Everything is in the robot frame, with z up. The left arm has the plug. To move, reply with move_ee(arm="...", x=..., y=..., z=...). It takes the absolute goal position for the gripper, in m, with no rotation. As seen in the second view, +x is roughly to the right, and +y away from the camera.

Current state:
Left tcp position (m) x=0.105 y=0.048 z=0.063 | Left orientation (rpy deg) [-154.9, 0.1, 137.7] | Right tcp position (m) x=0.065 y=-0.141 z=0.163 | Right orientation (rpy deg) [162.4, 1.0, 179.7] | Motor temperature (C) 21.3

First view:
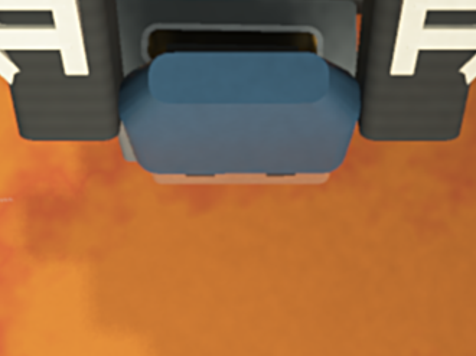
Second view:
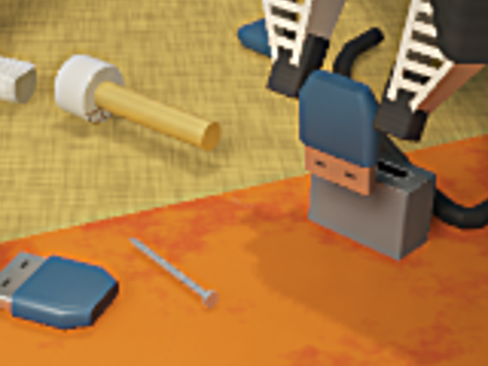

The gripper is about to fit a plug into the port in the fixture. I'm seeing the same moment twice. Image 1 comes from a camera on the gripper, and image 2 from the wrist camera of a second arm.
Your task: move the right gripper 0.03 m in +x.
move_ee(arm="right", x=0.095, y=-0.141, z=0.163)
